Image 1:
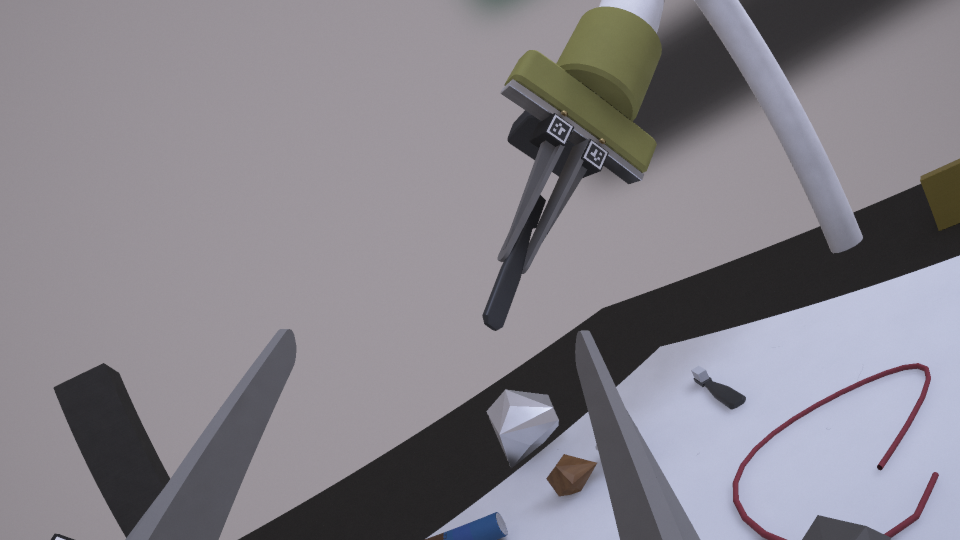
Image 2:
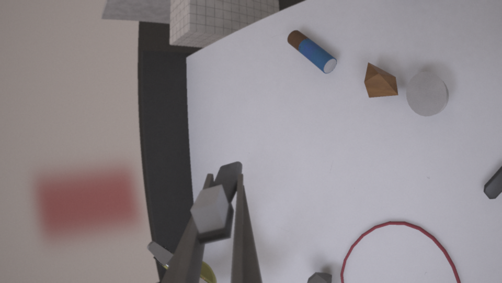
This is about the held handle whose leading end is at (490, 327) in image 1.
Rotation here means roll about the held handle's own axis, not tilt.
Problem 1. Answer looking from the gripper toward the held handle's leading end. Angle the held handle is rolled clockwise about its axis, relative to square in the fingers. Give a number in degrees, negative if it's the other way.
-17

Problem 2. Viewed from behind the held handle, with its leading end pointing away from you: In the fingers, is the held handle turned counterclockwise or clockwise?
counterclockwise

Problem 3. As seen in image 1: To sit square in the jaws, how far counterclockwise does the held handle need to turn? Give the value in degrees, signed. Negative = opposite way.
17
